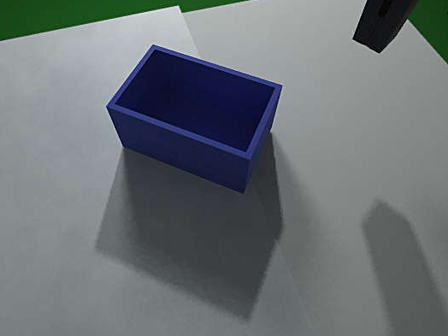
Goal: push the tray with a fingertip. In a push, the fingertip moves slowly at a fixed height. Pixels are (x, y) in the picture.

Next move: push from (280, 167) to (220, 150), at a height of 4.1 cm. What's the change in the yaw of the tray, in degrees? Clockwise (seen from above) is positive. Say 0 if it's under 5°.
20
